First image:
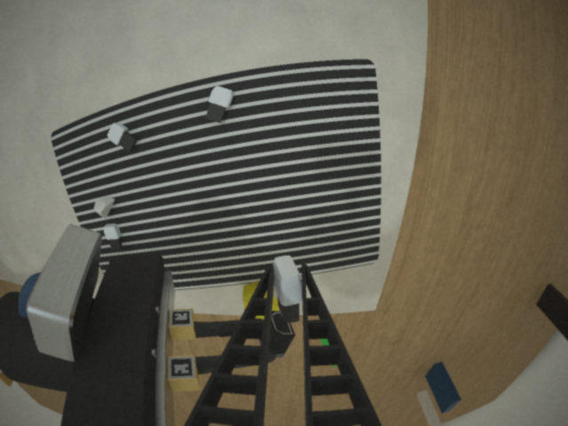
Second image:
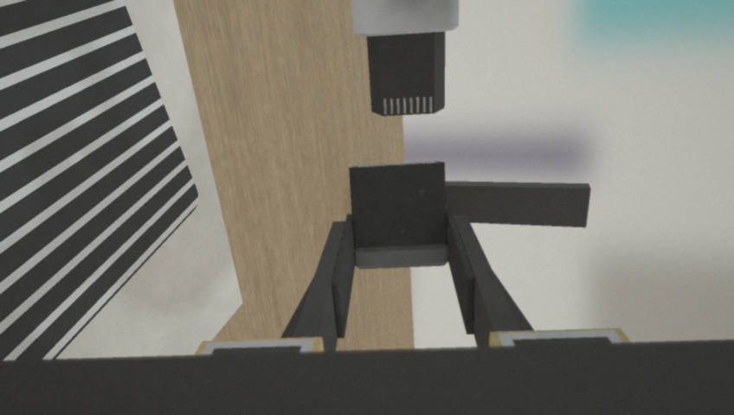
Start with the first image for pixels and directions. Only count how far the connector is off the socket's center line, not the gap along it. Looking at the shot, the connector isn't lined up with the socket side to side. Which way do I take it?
Left
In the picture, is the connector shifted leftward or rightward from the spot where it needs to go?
It's shifted rightward.
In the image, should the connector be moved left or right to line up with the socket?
Left
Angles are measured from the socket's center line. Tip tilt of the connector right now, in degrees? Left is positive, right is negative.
-17.8°
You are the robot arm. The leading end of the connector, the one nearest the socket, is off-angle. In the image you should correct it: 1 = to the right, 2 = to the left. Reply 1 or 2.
2
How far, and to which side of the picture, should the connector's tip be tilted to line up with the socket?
17.8° to the left
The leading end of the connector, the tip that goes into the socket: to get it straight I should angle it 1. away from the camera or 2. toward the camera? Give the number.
2
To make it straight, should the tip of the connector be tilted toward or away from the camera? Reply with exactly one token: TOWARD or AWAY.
TOWARD
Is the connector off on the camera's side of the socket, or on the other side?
the camera's side
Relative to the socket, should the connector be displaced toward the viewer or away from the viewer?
Away from the viewer
